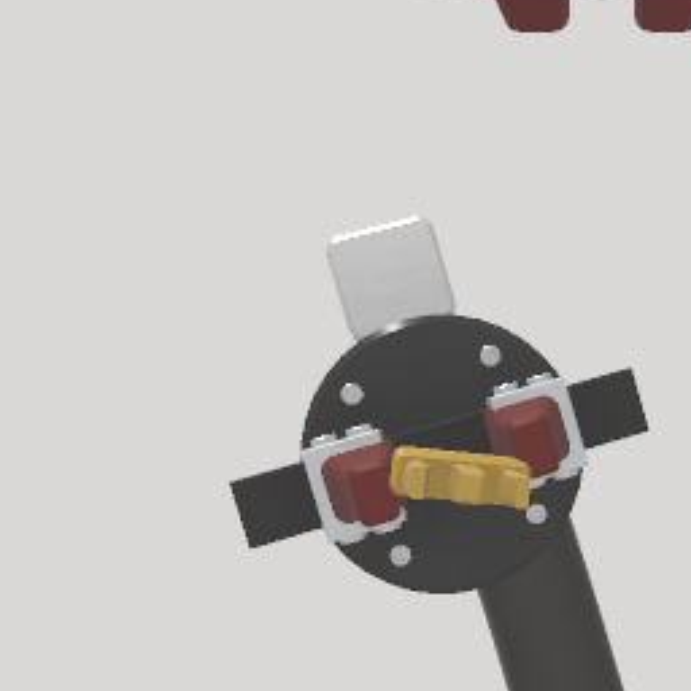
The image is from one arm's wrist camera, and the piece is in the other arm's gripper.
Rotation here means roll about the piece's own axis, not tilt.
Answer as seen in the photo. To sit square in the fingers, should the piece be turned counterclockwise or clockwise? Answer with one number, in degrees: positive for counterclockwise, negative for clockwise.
22
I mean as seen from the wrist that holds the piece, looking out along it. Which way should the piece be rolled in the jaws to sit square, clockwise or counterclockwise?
clockwise
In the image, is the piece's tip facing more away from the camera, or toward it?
toward
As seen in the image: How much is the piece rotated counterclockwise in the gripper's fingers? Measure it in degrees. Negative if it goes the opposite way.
-22
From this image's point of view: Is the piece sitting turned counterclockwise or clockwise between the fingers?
clockwise
